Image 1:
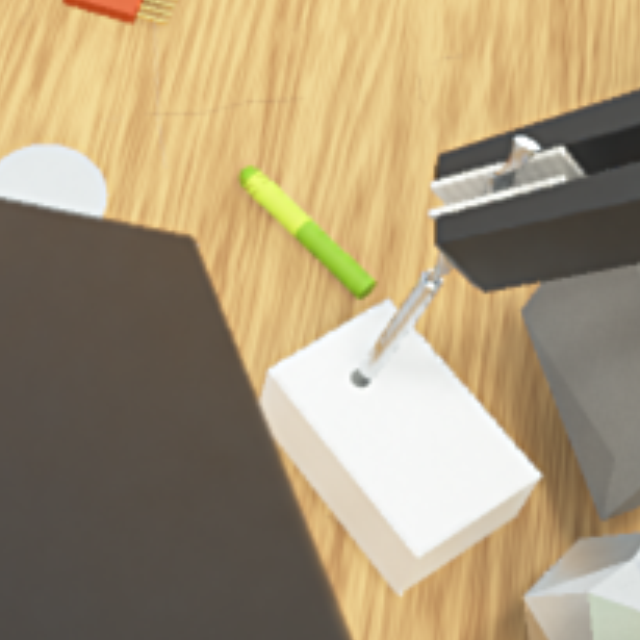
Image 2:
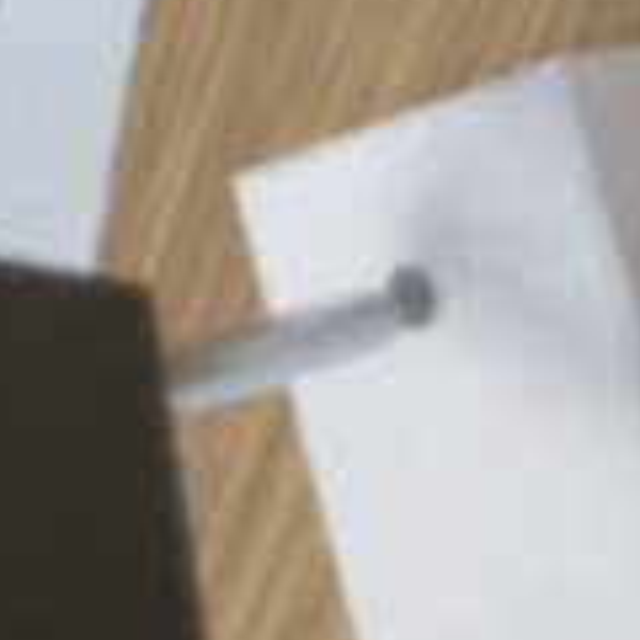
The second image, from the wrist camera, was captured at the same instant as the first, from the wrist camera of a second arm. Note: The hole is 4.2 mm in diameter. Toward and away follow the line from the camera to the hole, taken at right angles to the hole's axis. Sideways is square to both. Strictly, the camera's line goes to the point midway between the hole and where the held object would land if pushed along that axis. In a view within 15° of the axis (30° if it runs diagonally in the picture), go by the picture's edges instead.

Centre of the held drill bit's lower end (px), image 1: [368, 370]
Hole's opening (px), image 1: [360, 378]
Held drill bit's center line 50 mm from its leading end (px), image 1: [486, 201]
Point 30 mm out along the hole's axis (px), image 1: [389, 297]
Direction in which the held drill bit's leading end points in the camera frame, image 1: [-0.24, 0.63, 0.74]
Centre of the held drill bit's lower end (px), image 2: [376, 318]
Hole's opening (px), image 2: [410, 297]
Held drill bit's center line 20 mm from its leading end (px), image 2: [205, 369]
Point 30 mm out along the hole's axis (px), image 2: [42, 382]
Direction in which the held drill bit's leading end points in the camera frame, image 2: [0.57, 0.04, 0.82]
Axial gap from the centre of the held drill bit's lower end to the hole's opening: 4 mm
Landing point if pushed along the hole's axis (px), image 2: [418, 309]
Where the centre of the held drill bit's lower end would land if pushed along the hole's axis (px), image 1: [364, 380]
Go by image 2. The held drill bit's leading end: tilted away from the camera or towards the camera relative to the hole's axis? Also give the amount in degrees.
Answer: Away, 15°
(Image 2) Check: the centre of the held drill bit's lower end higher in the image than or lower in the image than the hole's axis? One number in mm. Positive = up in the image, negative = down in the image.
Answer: -1
